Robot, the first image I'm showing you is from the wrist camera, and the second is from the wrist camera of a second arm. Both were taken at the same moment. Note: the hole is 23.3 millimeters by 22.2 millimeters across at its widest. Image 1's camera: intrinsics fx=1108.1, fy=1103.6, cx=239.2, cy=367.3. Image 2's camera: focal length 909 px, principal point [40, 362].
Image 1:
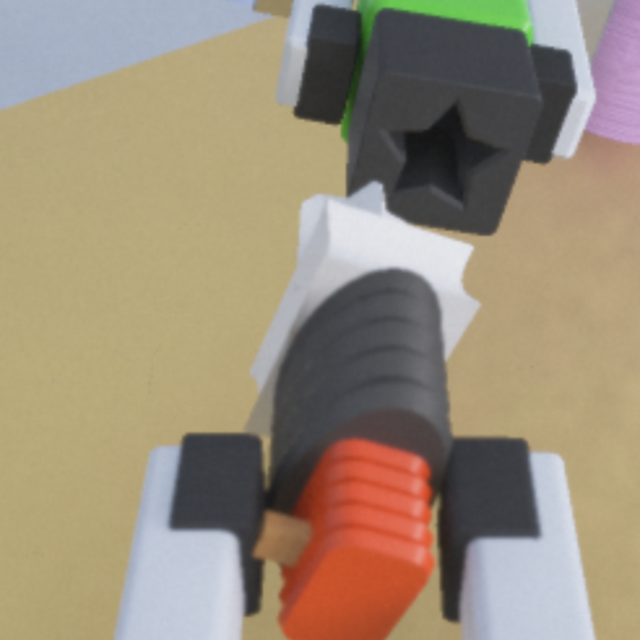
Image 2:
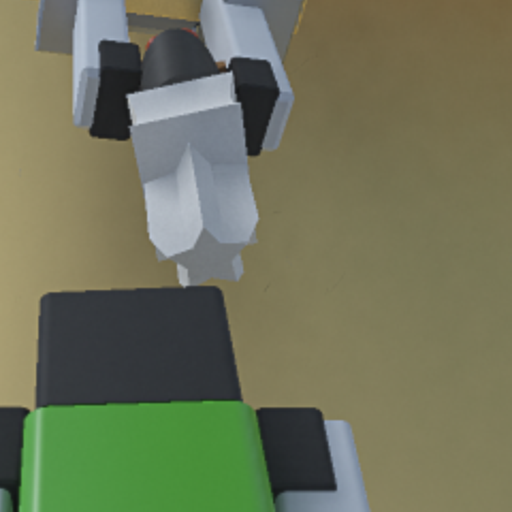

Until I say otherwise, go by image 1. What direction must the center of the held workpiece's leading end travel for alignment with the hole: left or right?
Right
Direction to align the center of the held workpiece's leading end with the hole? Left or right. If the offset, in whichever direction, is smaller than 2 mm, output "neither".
Right
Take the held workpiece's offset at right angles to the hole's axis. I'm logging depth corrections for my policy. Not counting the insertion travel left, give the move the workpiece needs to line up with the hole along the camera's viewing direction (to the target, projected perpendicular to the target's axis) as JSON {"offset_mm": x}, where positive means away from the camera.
{"offset_mm": 6}
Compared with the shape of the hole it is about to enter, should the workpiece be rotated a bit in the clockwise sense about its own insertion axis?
No
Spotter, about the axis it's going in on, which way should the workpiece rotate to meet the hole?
Counterclockwise
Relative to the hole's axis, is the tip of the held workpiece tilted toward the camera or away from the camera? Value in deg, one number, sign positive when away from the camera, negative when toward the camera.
1
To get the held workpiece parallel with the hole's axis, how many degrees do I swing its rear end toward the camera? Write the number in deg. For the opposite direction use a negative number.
-1
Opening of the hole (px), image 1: [439, 159]
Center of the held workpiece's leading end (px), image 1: [355, 219]
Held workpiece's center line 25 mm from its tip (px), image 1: [354, 306]
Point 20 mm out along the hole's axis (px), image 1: [445, 217]
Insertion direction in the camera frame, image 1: [0.08, -0.68, 0.73]
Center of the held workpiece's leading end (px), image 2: [208, 260]
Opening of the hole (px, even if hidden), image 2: [131, 357]
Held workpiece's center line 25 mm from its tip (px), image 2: [197, 192]
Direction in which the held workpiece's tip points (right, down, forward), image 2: [-0.03, 0.70, -0.72]
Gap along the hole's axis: 27 mm
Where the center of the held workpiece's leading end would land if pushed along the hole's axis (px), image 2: [224, 348]
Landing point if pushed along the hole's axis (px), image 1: [356, 140]
